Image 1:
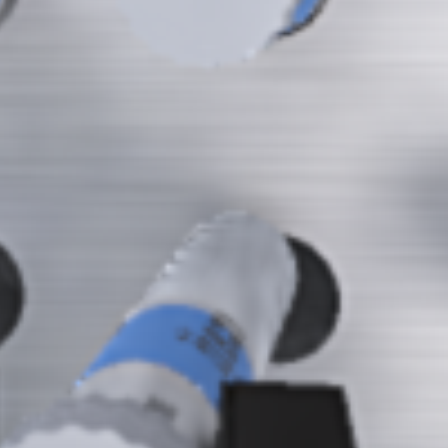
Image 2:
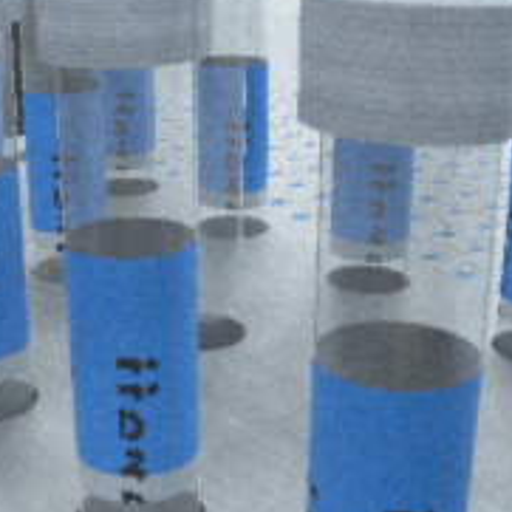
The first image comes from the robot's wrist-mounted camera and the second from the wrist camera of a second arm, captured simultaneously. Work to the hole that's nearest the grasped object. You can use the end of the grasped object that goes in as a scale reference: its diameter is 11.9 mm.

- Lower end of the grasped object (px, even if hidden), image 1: [237, 272]
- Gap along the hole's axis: 5 mm
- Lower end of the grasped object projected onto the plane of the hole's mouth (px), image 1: [243, 265]
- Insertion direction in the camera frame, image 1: [0.19, 0.13, 0.97]
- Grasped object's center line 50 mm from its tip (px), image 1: [177, 380]
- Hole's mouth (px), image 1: [276, 298]
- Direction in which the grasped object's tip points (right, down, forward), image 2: [-0.02, 0.91, 0.40]
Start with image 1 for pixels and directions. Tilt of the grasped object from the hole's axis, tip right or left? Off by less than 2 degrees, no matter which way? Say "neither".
neither
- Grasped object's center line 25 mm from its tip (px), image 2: [196, 118]
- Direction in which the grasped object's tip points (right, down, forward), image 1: [0.18, 0.08, 0.98]
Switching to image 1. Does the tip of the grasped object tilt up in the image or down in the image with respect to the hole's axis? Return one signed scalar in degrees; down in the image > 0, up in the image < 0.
-2
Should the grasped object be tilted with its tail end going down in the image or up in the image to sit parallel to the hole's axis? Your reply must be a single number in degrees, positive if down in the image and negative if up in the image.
-2
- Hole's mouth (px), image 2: [198, 331]
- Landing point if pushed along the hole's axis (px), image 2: [194, 345]
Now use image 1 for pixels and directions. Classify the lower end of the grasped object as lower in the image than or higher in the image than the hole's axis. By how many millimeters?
Higher, 3 mm
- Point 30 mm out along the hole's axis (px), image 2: [196, 114]
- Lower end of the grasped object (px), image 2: [193, 308]
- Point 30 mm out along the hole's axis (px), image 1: [244, 345]
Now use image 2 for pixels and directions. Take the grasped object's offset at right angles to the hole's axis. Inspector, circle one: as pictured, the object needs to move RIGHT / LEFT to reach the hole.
Right
